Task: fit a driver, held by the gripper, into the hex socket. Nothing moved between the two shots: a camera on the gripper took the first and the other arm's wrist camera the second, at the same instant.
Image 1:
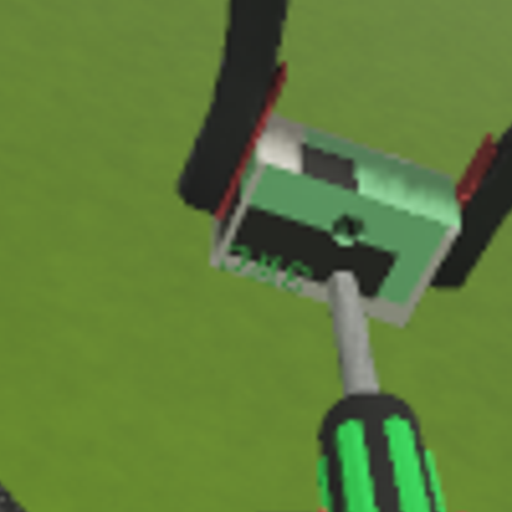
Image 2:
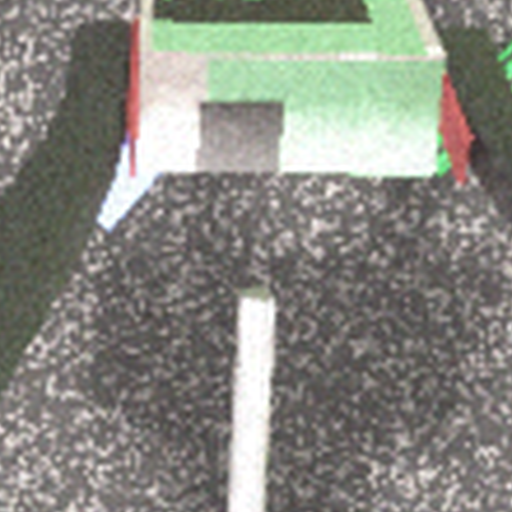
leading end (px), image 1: [341, 282]
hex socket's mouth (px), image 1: [348, 230]
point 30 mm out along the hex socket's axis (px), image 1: [356, 342]
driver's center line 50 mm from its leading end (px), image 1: [374, 463]
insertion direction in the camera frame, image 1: [0.03, -0.65, 0.76]
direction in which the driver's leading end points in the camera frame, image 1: [0.00, -0.52, 0.85]
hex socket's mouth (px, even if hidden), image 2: [287, 143]
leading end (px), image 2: [257, 293]
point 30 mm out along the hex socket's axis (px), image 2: [277, 340]
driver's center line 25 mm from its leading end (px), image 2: [248, 466]
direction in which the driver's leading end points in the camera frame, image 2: [0.03, -0.98, -0.22]
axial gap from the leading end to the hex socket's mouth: 20.4 mm
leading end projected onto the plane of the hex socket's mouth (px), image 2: [262, 155]
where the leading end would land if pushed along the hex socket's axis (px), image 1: [337, 209]
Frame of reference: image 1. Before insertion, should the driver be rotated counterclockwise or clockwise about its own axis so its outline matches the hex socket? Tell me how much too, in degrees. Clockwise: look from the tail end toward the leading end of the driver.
Can't tell exactly from this view: somewhere between 55° clockwise and 5° clockwise. A closer look or another angle would help.
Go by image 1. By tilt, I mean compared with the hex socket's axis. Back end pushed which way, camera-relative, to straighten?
Away from the camera.
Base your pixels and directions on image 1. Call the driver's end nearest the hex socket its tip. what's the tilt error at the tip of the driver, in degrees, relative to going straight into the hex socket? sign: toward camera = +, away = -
-9°
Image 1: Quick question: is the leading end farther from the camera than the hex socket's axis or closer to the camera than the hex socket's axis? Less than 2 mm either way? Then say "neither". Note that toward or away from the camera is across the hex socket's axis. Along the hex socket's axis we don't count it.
closer
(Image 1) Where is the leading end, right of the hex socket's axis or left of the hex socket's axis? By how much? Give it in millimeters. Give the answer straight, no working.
left, 1.6 mm
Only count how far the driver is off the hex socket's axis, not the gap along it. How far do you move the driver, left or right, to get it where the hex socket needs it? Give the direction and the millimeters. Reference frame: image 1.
1.6 mm right
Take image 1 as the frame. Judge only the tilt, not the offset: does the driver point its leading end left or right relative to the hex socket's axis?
left
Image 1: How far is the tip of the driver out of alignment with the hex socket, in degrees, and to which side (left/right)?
3 degrees, left
